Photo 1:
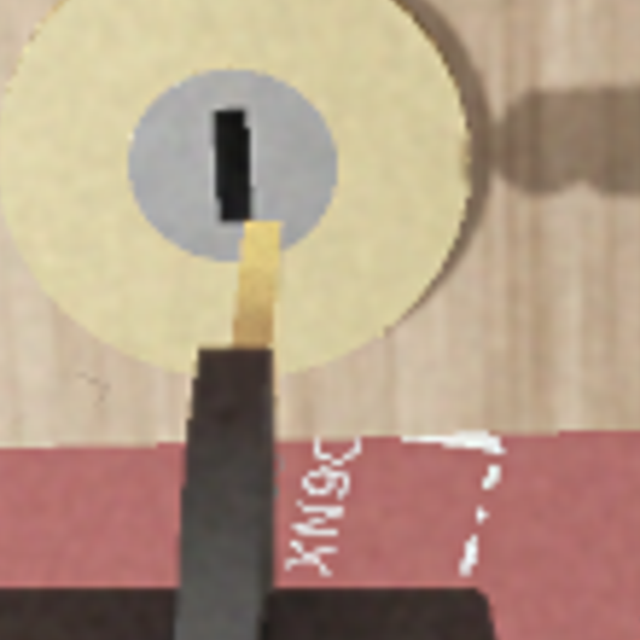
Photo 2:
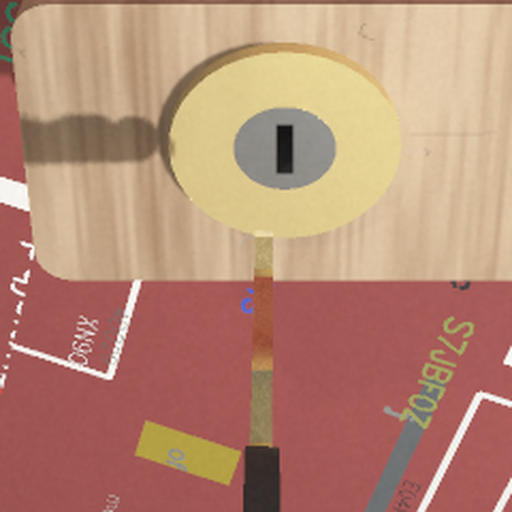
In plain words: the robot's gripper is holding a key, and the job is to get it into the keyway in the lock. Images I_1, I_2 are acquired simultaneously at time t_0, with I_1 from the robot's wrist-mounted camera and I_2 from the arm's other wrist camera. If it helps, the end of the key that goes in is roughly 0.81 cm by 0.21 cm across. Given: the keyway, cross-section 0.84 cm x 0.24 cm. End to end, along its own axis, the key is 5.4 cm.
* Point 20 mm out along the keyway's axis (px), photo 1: [216, 301]
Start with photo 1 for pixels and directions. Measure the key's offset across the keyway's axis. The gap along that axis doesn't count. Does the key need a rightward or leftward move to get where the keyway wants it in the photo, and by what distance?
Leftward, 2.7 mm
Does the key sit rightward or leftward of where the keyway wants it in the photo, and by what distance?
Rightward, 2.7 mm
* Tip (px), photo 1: [265, 265]
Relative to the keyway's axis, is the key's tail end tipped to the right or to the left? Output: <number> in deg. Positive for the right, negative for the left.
0
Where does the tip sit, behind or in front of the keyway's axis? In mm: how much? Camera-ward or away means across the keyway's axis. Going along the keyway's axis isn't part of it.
0.5 mm in front
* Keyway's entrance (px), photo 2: [284, 148]
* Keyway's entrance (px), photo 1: [232, 166]
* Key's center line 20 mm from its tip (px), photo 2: [261, 391]
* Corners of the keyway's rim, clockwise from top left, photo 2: [276, 124], [293, 124], [293, 173], [276, 173]
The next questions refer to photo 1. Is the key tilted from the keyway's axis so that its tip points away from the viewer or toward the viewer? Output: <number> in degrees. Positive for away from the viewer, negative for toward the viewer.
2
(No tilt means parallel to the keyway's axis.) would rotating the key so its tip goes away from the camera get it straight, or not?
no
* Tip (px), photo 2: [263, 238]
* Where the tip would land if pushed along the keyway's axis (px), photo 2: [265, 149]
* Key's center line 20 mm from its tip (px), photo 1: [252, 418]
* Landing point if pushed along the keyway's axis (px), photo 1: [273, 164]
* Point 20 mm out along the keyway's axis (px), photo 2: [286, 266]
